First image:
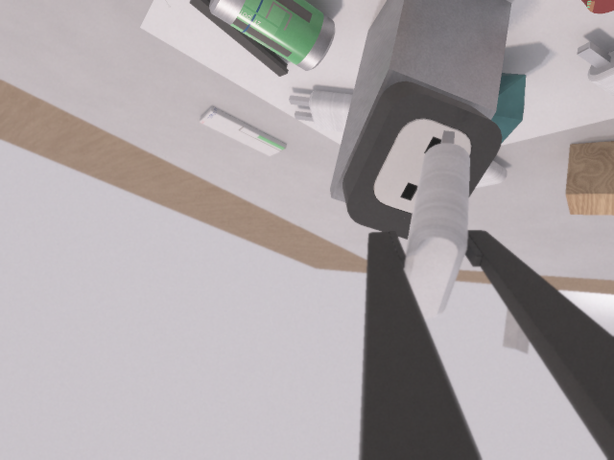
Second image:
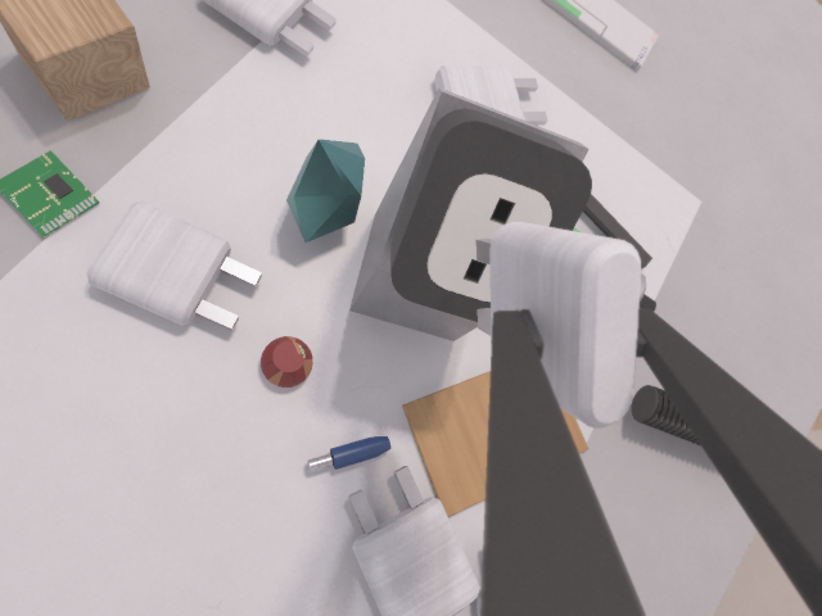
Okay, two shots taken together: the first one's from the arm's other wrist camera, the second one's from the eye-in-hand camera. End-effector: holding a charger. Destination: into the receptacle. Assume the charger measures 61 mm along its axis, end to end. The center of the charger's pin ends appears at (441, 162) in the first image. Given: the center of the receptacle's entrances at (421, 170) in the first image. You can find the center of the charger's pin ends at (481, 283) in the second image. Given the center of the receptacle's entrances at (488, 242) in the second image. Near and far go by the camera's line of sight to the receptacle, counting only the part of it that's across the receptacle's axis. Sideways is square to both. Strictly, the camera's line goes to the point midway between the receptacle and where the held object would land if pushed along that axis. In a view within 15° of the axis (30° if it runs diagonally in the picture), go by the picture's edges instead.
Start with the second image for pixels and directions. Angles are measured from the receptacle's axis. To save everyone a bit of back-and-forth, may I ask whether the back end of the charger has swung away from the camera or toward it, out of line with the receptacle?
Toward
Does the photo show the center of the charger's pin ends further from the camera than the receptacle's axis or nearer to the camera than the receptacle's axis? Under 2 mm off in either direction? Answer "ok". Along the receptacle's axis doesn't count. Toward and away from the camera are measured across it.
further
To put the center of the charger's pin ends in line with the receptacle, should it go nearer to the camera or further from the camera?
nearer
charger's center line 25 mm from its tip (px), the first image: (437, 202)
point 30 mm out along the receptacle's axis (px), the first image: (442, 202)
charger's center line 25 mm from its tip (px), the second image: (524, 302)
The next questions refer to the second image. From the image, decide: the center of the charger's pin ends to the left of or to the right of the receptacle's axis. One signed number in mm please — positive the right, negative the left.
-6.5
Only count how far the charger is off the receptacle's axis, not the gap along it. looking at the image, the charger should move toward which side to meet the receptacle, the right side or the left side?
the right side
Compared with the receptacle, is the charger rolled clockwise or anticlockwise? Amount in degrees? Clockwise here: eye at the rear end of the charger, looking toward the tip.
20° anticlockwise
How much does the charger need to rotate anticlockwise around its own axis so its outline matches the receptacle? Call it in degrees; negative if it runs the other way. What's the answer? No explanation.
-20
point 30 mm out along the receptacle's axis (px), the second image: (506, 283)
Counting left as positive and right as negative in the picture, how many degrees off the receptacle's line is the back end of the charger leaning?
-22°
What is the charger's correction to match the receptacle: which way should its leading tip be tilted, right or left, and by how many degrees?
Right, 22 degrees
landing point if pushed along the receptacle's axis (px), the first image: (432, 150)
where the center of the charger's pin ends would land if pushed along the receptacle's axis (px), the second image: (476, 267)
